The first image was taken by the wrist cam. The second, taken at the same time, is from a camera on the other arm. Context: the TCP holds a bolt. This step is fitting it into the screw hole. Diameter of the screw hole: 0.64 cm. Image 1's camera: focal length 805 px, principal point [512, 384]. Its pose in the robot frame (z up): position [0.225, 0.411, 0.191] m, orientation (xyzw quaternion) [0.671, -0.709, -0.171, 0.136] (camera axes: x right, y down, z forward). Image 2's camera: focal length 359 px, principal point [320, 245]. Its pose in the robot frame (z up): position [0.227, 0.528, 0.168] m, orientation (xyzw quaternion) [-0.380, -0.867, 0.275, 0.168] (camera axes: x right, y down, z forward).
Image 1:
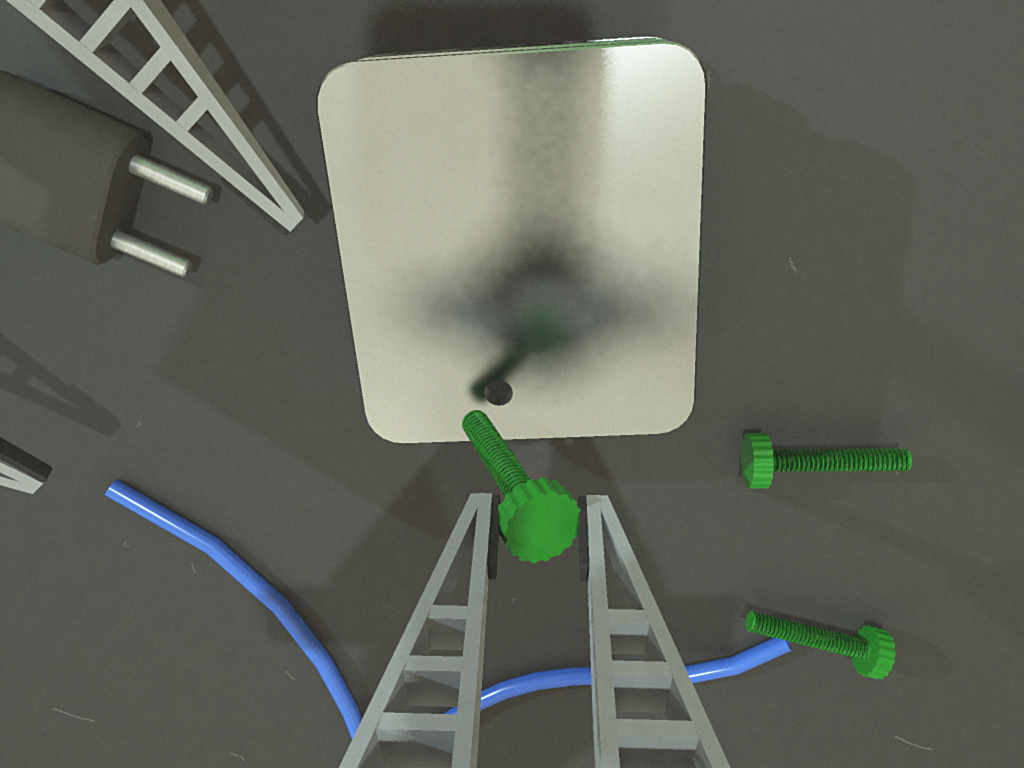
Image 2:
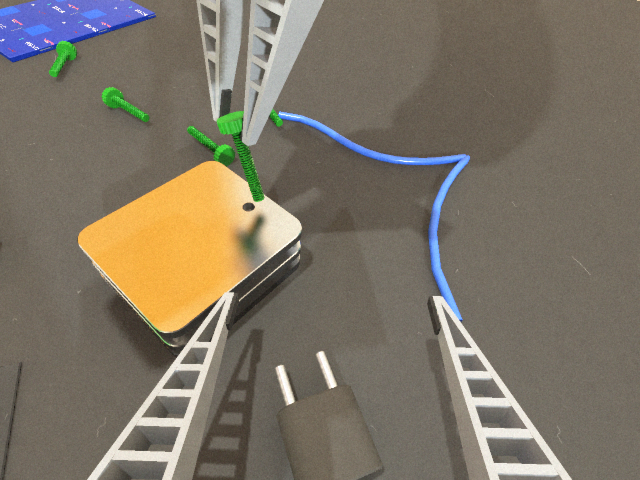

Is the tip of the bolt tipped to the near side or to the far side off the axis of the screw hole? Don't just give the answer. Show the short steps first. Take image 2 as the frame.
If it were straight, the bolt would be seen about 45° from end-on
It's seen about 63° from end-on
Its rear end leans 63 - 45 = 18° to the far side, so its tip points to the near side
So: Near side

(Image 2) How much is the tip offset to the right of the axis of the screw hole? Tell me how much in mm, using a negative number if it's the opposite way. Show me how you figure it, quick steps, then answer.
Tip at [259, 199], screw hole at [248, 206]
Gap along the axis ≈ 7.2 mm
Pushed straight in, it lands at [259, 209]
Its miss has a component of 11.1 px right
Scale that way ≈ 1.98 px/mm
Offset = 11.1 / 1.98 = 5.6 mm
So: 5.6

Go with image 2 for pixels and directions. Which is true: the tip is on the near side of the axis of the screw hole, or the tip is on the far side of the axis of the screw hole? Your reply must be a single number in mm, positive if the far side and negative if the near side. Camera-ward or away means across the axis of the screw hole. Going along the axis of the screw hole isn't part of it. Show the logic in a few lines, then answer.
Image 2: tip at [259, 199], screw hole at [248, 206]
Image 1: tip at [474, 421], screw hole at [498, 393]
Let g be the gap along the axis, d the offset away from image 2's camera, and s the offset to the right in image 2
s ≈ 5.6 mm
In image 2 it looks 3.4 mm out along the axis: 0.69 g + 0.73 d - 0.02 s = 3.4
In image 1 it looks -4.4 mm across the axis (right is positive): 0.88 d - 0.48 s = -4.4
Solving: g = 7.1 mm, d = -1.9 mm
So: -1.9
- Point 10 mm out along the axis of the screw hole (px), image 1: [496, 413]
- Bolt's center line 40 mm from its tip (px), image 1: [541, 525]
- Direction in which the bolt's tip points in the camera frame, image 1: [-0.33, -0.41, 0.85]
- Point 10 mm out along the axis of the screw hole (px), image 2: [247, 192]
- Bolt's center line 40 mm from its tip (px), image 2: [233, 119]
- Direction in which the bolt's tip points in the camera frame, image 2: [0.18, 0.78, 0.59]
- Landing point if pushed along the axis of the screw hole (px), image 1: [477, 406]
